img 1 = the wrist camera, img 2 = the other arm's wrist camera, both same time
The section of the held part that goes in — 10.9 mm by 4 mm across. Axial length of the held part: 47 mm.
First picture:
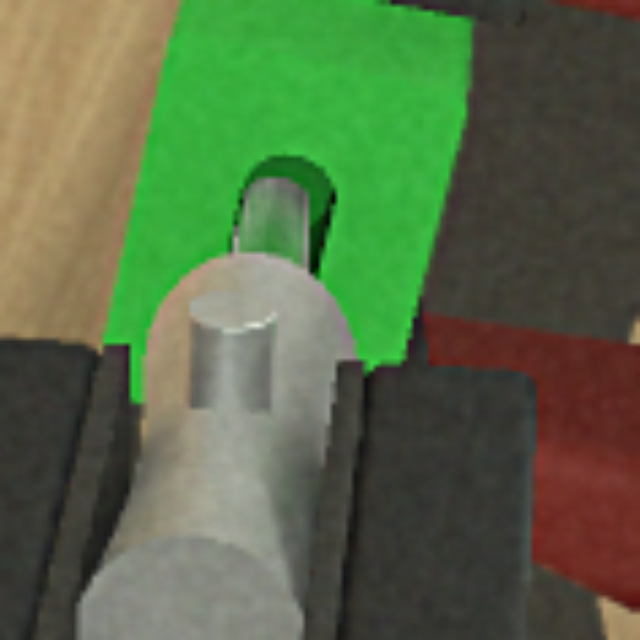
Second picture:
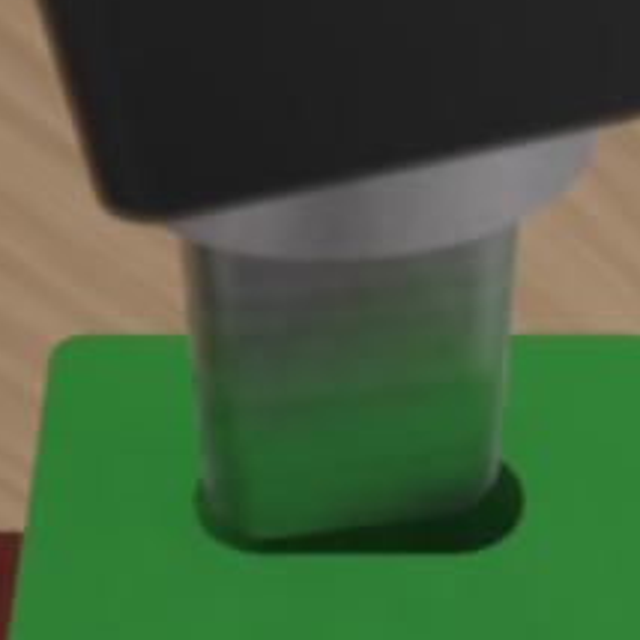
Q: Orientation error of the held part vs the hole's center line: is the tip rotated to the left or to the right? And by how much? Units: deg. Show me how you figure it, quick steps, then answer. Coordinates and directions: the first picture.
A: Tip at (275, 255)
30 mm back along its center line: (225, 502)
If it were straight, that would be at (225, 502)
The difference has a component of 0.0 px to the right
At about 19.47 px/mm, that's 0.0 / 19.47 = 0.0 mm
Its rear end leans asin(0.0 / 30) = 0° that way
So: 0°
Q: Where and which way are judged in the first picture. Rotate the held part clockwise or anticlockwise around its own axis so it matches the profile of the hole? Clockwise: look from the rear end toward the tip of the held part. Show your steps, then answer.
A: Across its tip, its midline runs from (243, 253) to (307, 257)
Matched to the hole, that would run from (243, 248) to (306, 262)
So it's rolled about 10° anticlockwise
So: Clockwise
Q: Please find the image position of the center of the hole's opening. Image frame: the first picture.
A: (276, 247)
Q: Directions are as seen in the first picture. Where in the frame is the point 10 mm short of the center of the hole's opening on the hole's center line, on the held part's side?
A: (261, 321)
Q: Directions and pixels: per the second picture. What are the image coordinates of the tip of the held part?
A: (351, 488)
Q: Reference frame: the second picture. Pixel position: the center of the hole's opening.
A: (358, 498)
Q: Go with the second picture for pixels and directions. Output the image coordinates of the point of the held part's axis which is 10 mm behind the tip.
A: (350, 276)
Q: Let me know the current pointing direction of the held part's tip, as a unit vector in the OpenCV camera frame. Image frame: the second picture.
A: [0.00, 0.57, 0.82]
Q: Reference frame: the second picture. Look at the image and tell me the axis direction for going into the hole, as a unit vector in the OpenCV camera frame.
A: [0.00, 0.57, 0.82]
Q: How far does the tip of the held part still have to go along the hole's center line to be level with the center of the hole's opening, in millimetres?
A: 0.6 mm
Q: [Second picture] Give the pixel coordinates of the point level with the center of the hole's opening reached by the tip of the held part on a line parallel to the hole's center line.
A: (351, 498)
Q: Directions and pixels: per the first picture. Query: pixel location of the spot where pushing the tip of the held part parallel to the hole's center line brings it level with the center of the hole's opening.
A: (276, 251)
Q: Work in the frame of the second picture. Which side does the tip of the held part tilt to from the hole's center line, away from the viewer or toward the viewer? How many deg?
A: 0°
